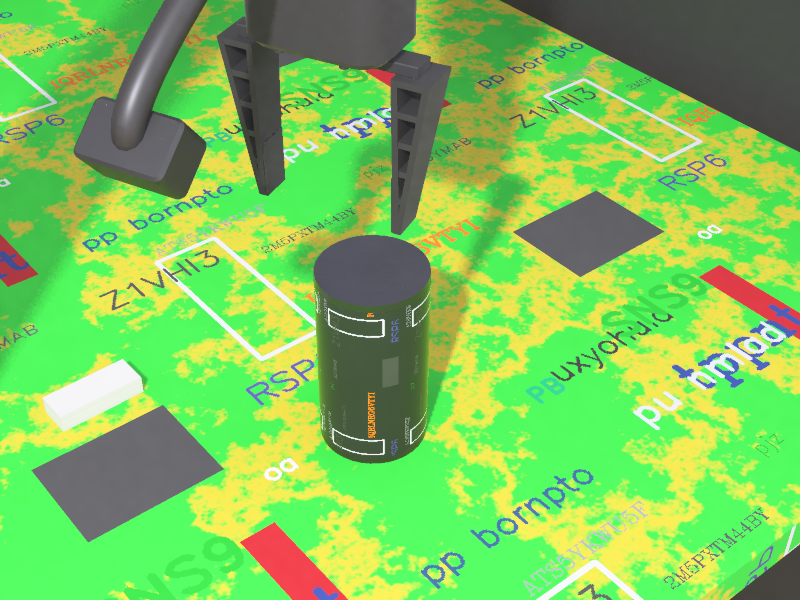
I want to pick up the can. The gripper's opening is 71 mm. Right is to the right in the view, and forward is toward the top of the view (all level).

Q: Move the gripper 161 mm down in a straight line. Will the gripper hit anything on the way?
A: Yes
